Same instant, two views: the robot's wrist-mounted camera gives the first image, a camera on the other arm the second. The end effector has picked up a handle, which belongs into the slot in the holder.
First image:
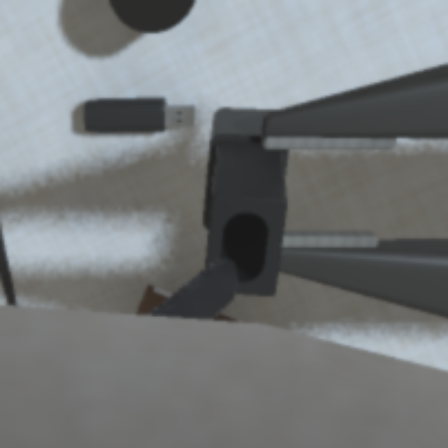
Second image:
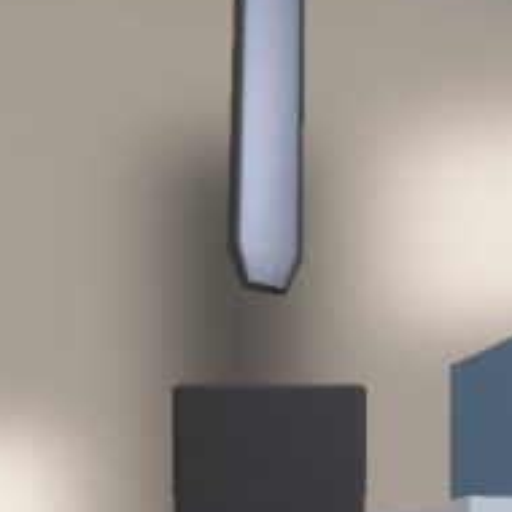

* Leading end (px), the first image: (232, 273)
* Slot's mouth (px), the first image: (243, 247)
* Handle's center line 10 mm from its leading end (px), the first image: (210, 292)
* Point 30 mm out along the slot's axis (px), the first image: (243, 318)
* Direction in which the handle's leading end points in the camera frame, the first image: [0.56, -0.39, 0.73]
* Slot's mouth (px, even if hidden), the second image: (269, 391)
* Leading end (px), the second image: (264, 288)
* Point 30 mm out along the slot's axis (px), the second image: (269, 90)
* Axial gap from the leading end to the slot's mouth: 10.9 mm
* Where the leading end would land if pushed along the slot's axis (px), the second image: (264, 393)
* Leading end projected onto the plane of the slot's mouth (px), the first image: (233, 249)
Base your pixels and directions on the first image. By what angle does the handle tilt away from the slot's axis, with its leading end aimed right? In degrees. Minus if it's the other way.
21.0
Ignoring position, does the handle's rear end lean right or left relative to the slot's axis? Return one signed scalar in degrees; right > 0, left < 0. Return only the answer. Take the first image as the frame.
-21.0
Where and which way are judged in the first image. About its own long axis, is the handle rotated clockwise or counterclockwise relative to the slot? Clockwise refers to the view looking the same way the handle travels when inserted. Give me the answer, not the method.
Counterclockwise
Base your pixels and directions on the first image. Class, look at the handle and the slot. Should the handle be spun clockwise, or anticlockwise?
clockwise
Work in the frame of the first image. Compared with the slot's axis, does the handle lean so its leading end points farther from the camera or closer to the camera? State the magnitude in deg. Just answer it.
2.6° farther
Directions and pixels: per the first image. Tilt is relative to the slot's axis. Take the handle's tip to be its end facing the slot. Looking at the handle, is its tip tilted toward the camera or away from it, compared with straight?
away
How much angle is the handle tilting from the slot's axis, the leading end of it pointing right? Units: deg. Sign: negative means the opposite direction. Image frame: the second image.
-0.9
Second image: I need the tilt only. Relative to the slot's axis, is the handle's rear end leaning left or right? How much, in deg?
0.9° right
